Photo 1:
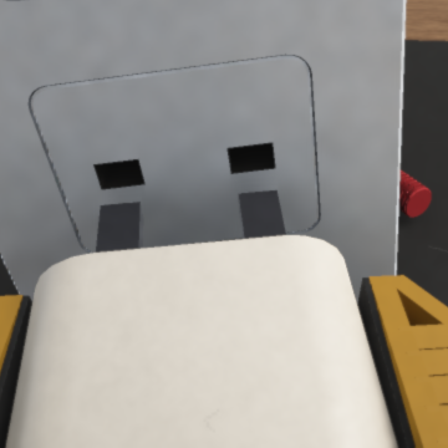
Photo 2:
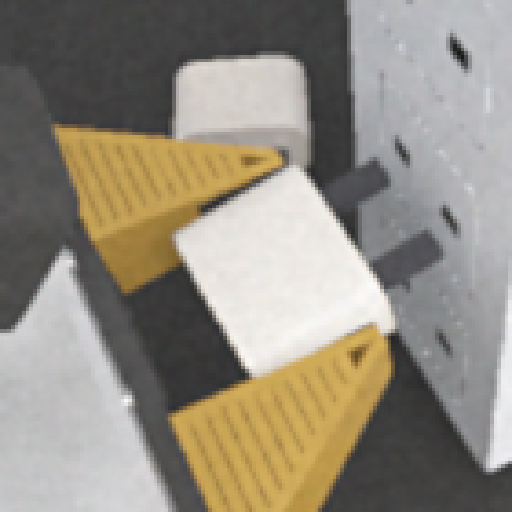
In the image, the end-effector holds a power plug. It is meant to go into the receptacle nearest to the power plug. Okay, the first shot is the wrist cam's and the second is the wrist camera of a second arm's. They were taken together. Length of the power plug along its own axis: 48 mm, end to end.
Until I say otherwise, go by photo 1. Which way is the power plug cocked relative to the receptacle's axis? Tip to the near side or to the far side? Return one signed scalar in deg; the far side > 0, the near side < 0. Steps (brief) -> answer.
If it were straight, the power plug would be seen about 38° from end-on
It's seen about 49° from end-on
Its tail end leans 49 - 38 = 11° to the far side, so its tip points to the near side
Final answer: -11

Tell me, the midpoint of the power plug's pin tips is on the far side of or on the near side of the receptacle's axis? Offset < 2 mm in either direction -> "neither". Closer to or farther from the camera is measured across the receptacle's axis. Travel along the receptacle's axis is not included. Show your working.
Photo 1: tip at (190, 203), receptacle at (185, 166)
Photo 2: tip at (409, 205), receptacle at (425, 185)
Let g be the gap along the axis, d the offset away from photo 1's camera, and s the offset to the right in photo 1
s ≈ 1.3 mm
In photo 1 it looks 5.9 mm out along the axis: 0.56 g + 0.83 d - 0.01 s = 5.9
In photo 2 it looks 4.9 mm out along the axis: 0.95 g + 0.29 d - 0.12 s = 4.9
Solving: g = 4.0 mm, d = 4.4 mm
Final answer: Far side

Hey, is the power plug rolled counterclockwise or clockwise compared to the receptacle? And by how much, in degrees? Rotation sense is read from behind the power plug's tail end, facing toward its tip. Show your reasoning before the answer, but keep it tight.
Across its tip, its midline runs from (102, 211) to (276, 196)
Matched to the receptacle, that would run from (104, 216) to (276, 190)
So it's rolled about 6° clockwise
Final answer: Clockwise, 6°

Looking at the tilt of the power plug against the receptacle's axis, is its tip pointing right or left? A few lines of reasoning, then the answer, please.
Tip at (190, 203)
30 mm back along its center line: (200, 384)
If it were straight, that would be at (179, 360)
The difference has a component of 22.8 px right
At about 8.26 px/mm, that's 22.8 / 8.26 = 2.8 mm
Its tail end leans asin(2.8 / 30) = 5° that way, so its tip points left
Final answer: Left
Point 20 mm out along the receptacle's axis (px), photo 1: (178, 250)
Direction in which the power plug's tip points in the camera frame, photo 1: [-0.11, -0.68, 0.72]
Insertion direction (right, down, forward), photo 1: [-0.04, -0.54, 0.84]
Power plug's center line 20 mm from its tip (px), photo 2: (332, 252)
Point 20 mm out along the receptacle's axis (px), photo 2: (342, 217)
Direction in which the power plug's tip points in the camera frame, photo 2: [0.85, -0.51, 0.12]
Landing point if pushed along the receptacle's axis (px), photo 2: (425, 199)
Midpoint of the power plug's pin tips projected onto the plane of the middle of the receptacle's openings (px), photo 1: (191, 189)

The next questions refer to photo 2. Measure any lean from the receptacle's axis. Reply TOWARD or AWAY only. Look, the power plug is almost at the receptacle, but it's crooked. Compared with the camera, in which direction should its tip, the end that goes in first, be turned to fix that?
AWAY
